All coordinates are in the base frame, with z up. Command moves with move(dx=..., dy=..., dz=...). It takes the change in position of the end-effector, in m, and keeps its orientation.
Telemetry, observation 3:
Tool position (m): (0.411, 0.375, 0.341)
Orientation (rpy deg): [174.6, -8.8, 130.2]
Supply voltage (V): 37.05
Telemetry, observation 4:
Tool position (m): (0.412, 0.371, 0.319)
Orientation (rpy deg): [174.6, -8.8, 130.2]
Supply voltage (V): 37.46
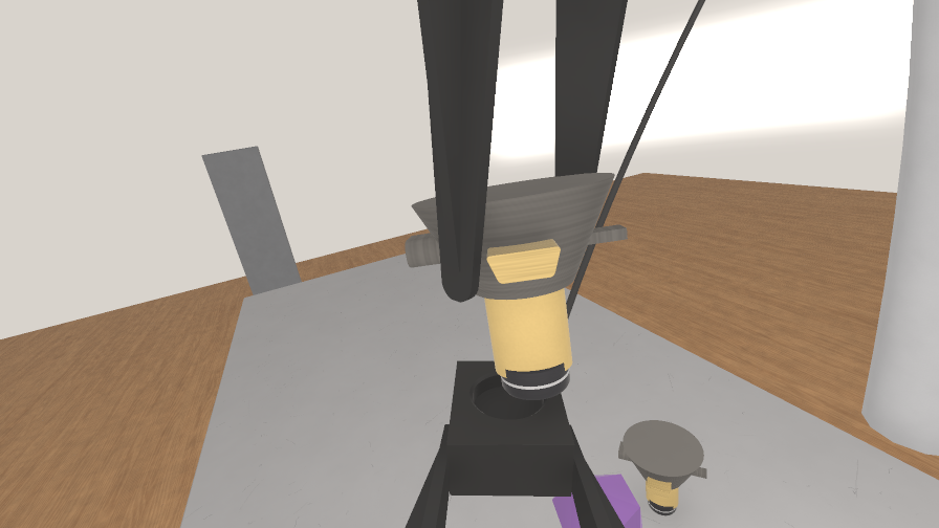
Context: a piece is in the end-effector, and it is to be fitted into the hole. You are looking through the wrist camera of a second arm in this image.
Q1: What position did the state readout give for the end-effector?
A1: (0.412, 0.371, 0.319)
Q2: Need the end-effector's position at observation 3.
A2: (0.411, 0.375, 0.341)
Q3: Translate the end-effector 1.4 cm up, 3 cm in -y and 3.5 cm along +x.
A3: move(dx=0.035, dy=-0.030, dz=0.014)
